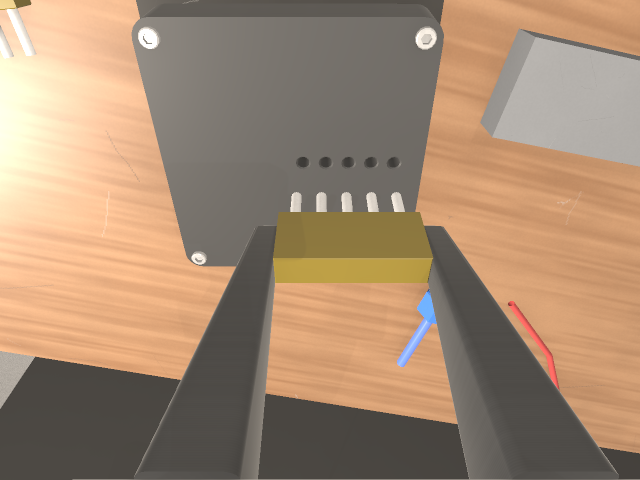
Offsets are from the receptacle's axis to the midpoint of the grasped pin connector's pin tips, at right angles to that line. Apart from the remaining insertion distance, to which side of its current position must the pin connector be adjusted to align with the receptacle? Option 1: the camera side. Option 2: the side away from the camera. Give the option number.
1

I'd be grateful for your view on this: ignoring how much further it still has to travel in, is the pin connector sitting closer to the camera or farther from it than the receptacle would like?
farther

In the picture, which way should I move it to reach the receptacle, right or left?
right

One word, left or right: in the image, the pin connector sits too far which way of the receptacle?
left

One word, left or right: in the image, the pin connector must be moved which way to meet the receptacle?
right
